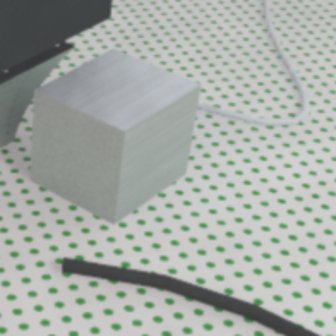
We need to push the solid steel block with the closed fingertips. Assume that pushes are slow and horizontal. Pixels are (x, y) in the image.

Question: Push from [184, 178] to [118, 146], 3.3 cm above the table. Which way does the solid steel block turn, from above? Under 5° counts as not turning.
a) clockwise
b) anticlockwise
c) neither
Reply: a
